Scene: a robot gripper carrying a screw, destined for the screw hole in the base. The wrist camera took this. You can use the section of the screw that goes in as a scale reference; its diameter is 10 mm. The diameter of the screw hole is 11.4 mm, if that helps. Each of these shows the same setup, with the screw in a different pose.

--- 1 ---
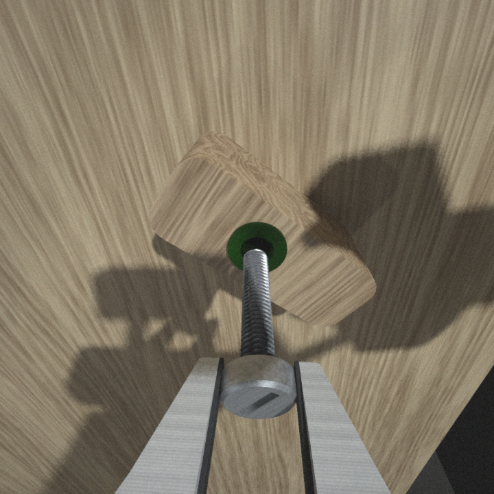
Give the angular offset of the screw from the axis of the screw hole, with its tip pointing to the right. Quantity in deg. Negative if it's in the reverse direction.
-1

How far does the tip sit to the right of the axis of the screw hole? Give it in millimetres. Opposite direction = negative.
-0.7

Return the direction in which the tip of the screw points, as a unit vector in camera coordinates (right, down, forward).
[0.01, -0.60, 0.80]

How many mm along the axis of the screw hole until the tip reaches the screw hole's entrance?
2.5 mm

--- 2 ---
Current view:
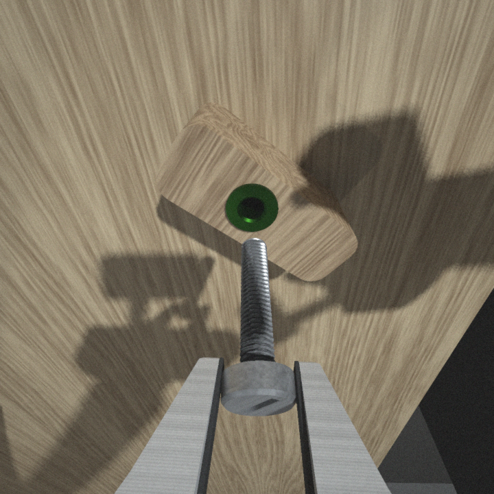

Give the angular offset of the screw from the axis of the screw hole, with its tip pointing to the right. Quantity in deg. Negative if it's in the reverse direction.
-2

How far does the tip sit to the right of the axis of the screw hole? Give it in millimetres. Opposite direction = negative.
1.2

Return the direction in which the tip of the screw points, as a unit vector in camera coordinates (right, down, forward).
[0.00, -0.70, 0.71]

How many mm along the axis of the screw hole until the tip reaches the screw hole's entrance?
26.4 mm

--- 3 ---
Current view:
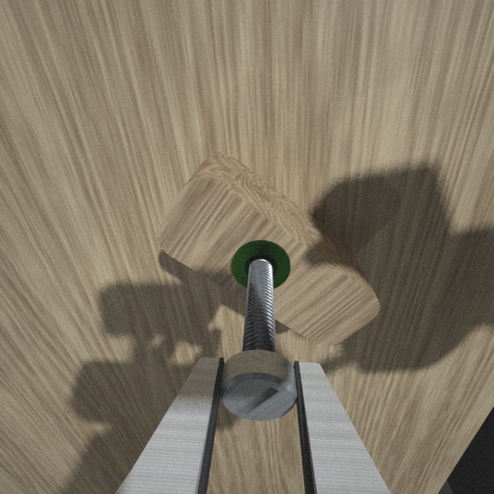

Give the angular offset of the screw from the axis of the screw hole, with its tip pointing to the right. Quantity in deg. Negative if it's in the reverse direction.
0

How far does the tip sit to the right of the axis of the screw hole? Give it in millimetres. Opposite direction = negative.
0.0

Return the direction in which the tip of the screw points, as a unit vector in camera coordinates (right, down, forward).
[0.06, -0.50, 0.86]

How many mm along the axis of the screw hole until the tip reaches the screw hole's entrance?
0.1 mm
